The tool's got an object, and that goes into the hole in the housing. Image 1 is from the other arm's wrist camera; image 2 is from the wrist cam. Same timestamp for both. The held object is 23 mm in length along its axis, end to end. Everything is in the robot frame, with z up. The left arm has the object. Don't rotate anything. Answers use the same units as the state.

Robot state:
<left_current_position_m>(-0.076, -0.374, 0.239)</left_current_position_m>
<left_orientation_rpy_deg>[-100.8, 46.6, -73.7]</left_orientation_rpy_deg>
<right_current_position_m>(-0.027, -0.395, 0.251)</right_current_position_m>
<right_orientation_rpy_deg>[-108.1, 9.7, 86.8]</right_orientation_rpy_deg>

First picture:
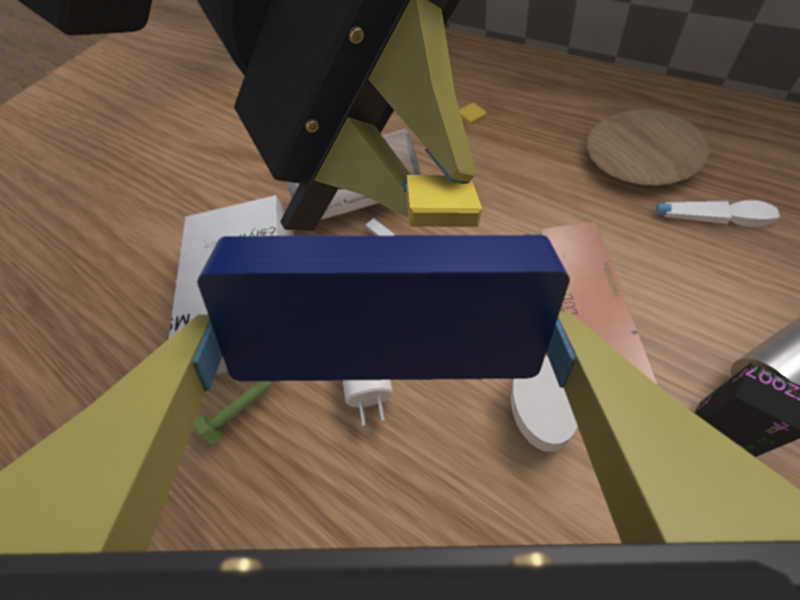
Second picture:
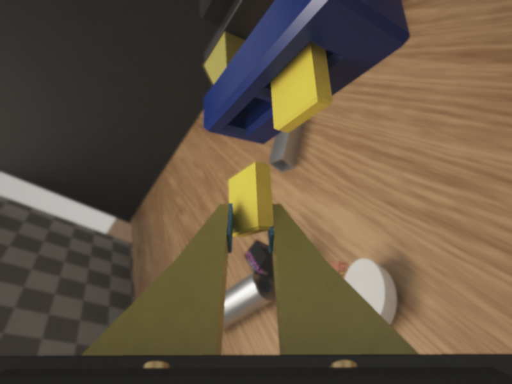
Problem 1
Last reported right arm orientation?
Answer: [-108.1, 9.7, 86.8]
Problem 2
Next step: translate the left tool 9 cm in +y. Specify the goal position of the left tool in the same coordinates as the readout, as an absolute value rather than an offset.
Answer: (-0.076, -0.284, 0.239)
